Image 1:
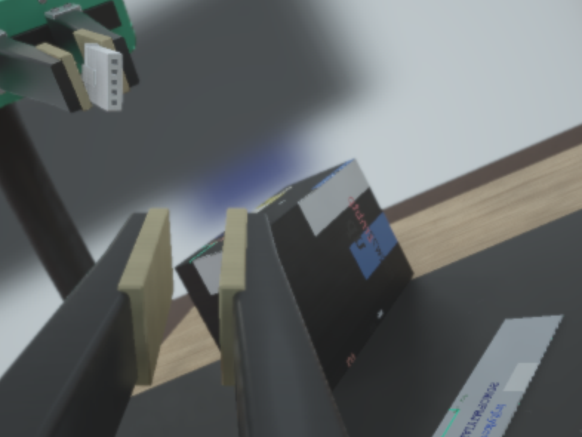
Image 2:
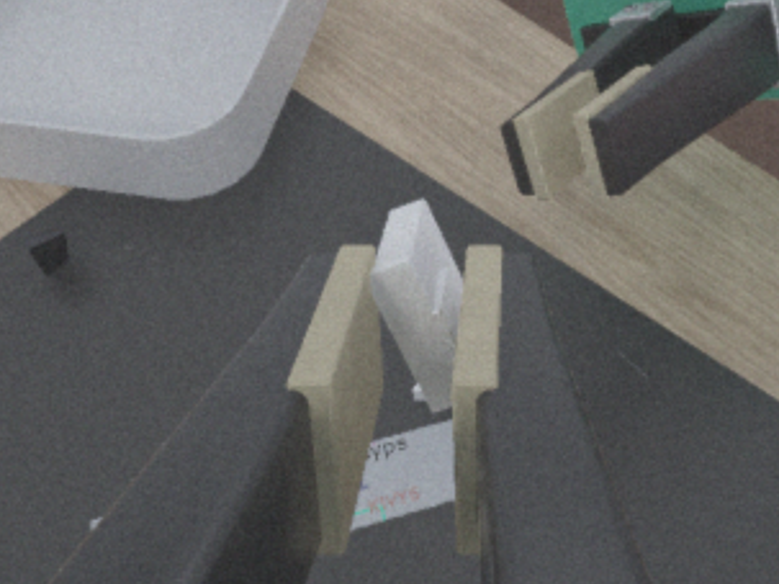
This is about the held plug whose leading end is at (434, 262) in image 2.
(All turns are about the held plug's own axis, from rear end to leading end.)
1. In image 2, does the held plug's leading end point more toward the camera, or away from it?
away
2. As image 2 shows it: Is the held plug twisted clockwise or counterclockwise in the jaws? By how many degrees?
22° counterclockwise
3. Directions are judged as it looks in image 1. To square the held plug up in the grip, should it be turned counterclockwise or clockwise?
counterclockwise
